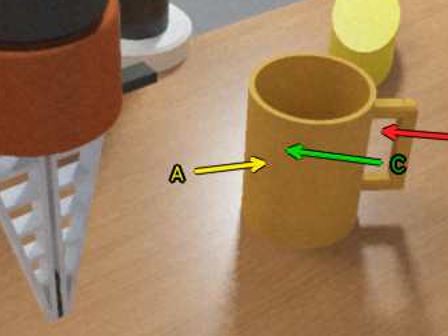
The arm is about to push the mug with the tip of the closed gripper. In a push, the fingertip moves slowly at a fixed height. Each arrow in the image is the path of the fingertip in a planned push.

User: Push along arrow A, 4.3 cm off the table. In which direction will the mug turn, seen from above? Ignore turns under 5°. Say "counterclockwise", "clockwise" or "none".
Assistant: none
